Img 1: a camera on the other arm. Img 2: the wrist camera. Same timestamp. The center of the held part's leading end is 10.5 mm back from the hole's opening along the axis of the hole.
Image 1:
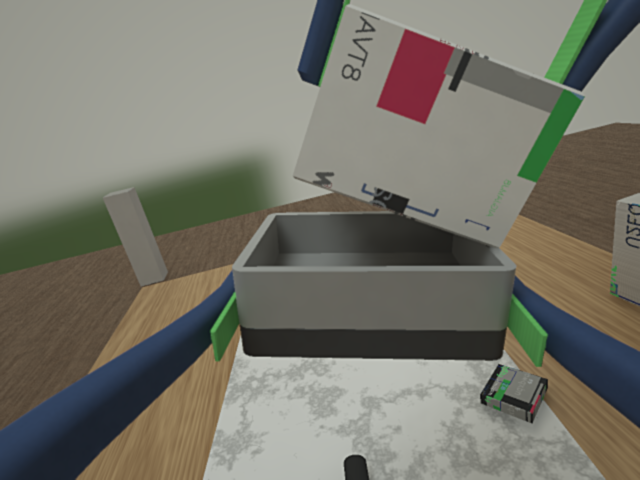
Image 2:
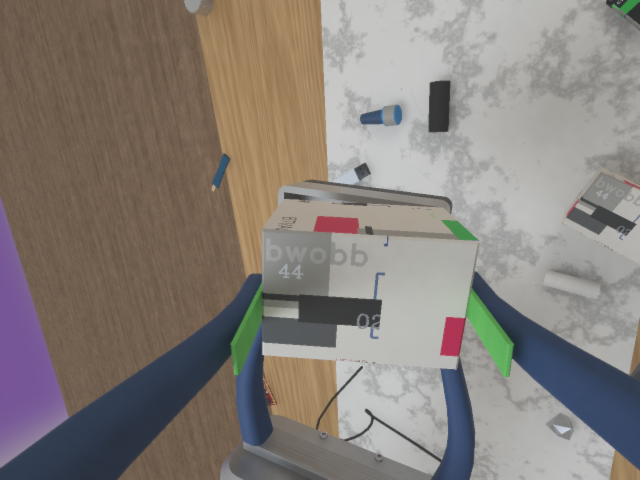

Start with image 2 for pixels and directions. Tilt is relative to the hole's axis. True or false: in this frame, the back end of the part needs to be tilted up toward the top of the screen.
True
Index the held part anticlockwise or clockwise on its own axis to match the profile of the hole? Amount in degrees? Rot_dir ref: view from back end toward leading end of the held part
clockwise, 1°
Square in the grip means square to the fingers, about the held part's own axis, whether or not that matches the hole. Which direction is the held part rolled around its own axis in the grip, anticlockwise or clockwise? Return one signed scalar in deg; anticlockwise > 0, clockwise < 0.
-5
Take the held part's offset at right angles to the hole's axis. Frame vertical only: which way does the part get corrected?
Toward the bottom
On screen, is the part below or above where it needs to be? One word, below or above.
above
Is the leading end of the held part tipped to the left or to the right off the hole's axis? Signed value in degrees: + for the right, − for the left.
-21
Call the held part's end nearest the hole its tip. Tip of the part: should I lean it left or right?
Right.
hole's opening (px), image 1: [366, 235]
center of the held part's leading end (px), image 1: [388, 195]
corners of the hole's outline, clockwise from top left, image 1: [275, 215], [455, 212], [504, 265], [242, 266]
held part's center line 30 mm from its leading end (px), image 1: [431, 94]
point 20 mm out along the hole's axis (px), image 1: [366, 167]
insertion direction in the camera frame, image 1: [0.04, 0.94, 0.34]
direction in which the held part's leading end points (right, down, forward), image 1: [-0.32, 0.87, 0.36]
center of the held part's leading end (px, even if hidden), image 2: [358, 253]
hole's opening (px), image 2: [349, 257]
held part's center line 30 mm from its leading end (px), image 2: [362, 287]
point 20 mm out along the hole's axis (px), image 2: [330, 272]
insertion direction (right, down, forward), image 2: [0.41, -0.24, 0.88]
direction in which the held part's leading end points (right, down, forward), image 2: [0.06, -0.30, 0.95]
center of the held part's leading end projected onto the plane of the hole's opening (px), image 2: [367, 246]
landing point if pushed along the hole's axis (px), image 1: [388, 228]
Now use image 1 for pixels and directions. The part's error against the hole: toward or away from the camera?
Away
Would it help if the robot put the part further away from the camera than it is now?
No
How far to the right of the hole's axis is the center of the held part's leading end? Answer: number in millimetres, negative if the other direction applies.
6.5
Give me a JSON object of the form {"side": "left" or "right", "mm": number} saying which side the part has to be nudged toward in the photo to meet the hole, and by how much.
{"side": "left", "mm": 6.5}
